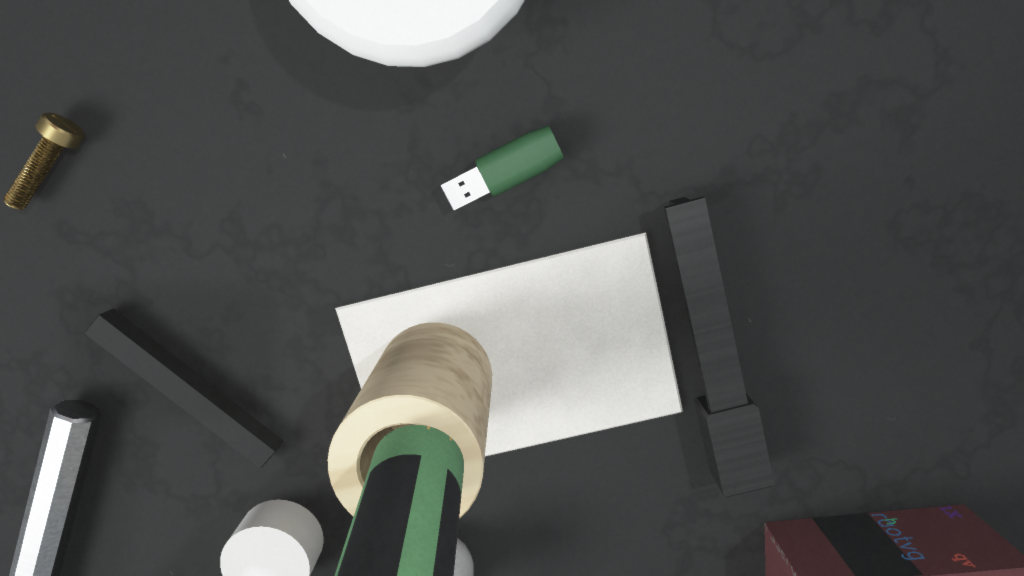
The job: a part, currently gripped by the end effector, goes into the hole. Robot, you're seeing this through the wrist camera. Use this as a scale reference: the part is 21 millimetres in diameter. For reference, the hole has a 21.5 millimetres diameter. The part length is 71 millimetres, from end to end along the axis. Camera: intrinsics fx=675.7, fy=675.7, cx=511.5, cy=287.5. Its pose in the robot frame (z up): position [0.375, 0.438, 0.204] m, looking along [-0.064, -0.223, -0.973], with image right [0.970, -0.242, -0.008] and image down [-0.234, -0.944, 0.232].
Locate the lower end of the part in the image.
(418, 463)

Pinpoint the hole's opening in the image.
(405, 468)

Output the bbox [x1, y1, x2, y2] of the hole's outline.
[359, 426, 450, 509]

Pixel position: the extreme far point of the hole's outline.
(393, 507)

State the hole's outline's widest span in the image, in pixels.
92 px

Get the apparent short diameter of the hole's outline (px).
83 px

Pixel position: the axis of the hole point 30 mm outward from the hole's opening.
(379, 546)

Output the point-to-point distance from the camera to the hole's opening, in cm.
16.5 cm

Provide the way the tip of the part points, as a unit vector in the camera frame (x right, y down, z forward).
[-0.01, -0.34, 0.94]

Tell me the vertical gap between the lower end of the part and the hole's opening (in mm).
1.2 mm

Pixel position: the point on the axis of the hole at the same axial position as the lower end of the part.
(404, 471)

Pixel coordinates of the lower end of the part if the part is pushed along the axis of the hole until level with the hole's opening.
(419, 460)

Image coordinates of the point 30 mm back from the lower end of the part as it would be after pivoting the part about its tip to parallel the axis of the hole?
(396, 541)

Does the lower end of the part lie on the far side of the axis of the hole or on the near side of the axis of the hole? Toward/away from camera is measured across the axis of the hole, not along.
near side

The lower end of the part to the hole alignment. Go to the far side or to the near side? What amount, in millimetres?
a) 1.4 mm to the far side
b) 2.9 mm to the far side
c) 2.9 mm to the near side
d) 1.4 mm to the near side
b

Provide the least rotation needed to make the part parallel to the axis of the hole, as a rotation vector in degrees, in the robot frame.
[-6, 1, 0]

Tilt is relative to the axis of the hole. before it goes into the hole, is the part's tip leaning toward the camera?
yes

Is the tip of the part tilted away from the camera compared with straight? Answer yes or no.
no

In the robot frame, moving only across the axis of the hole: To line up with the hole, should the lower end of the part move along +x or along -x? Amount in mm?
-x, 3.8 mm

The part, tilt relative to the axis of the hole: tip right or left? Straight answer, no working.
left

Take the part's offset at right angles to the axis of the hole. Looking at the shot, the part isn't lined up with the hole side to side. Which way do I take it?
Left

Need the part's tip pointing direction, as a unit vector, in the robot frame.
[0.01, 0.11, -0.99]

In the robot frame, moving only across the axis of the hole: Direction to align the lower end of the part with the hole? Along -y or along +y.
-y
